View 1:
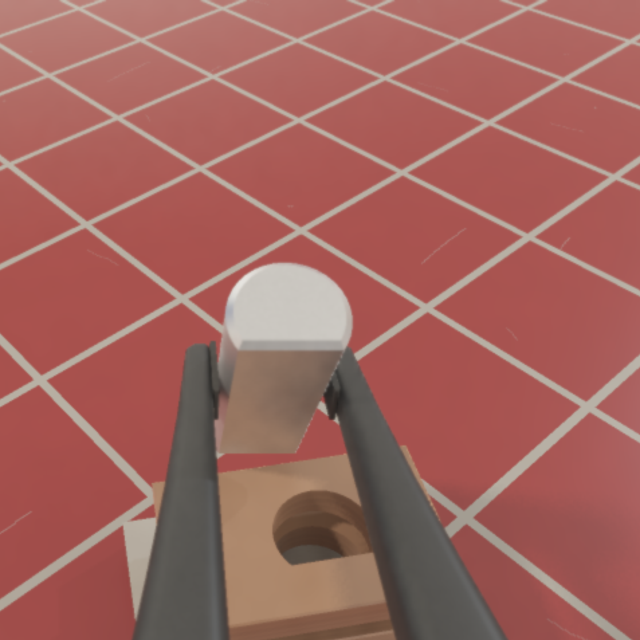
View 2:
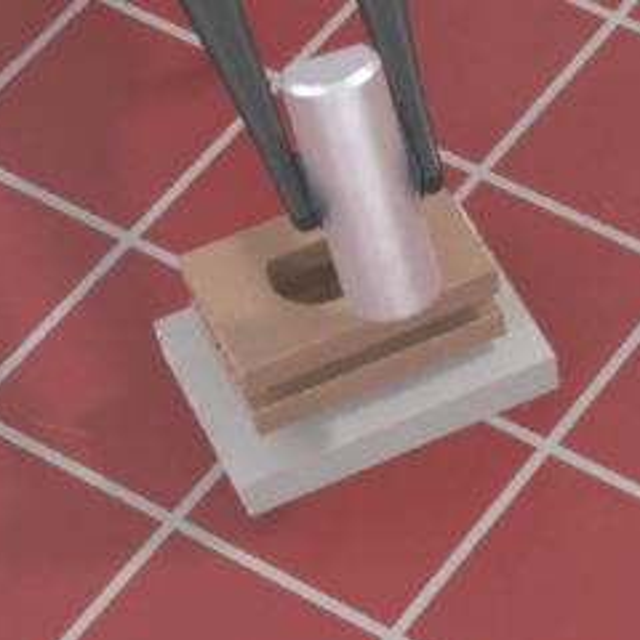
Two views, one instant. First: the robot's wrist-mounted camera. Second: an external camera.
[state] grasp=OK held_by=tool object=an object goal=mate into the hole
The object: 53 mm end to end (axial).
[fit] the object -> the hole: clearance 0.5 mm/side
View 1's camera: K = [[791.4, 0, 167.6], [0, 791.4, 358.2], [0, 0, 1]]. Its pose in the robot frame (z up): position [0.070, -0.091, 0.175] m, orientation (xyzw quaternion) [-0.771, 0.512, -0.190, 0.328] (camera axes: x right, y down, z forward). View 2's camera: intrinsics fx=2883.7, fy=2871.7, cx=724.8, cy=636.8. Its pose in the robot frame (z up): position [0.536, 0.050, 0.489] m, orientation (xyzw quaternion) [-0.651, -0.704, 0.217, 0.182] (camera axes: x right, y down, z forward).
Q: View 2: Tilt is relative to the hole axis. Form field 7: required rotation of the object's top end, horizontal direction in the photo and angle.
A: Right, 4°
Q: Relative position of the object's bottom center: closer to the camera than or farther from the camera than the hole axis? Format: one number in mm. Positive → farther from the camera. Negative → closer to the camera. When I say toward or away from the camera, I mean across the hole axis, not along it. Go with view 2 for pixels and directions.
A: -19
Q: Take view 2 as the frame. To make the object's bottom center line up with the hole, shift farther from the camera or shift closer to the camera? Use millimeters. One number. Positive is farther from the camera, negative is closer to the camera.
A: 19
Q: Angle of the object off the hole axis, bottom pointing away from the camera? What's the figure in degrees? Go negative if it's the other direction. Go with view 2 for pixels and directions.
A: -19
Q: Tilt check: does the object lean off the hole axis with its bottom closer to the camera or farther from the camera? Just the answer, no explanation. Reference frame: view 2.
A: closer
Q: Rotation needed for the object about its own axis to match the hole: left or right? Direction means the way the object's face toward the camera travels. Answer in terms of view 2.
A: right
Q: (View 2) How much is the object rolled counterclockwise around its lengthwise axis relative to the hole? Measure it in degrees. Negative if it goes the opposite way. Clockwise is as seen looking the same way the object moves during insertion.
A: -9
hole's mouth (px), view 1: (323, 532)
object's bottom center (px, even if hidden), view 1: (255, 429)
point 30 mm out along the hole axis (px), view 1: (340, 439)
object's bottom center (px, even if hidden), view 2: (396, 298)
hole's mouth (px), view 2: (315, 266)
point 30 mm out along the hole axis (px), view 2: (293, 167)
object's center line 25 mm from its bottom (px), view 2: (364, 190)
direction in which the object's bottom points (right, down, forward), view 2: [0.17, 0.77, 0.62]
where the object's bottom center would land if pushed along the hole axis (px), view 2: (400, 322)
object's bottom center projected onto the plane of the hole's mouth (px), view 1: (253, 452)
